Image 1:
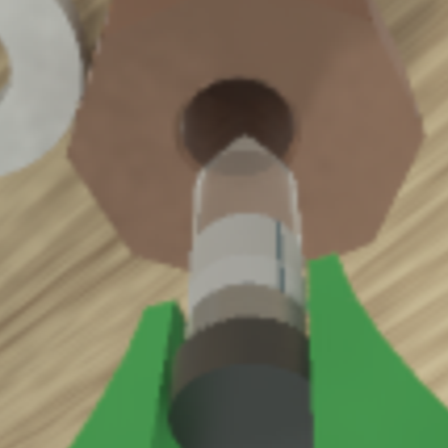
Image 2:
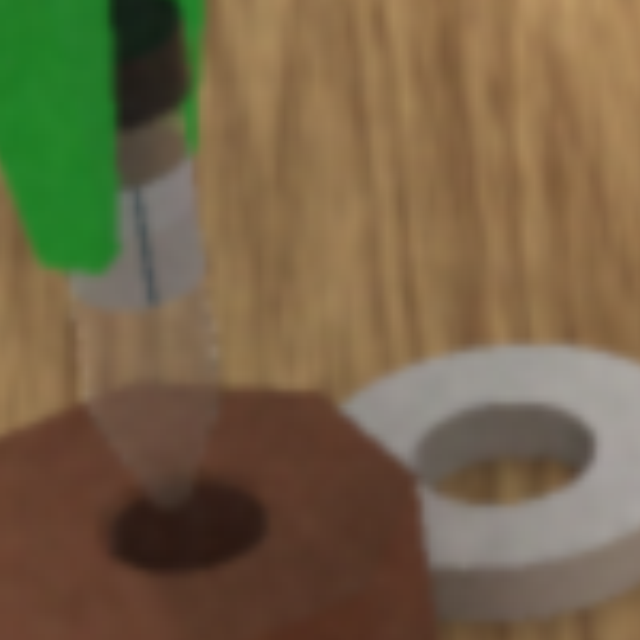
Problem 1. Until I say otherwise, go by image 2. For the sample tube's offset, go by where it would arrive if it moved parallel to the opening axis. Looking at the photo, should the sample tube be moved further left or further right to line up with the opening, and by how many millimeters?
Further right, 1.4 mm
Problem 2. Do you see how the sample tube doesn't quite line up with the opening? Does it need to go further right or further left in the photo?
It needs to go further right.
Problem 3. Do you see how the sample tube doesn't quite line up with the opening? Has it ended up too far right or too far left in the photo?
It's ended up too far left.
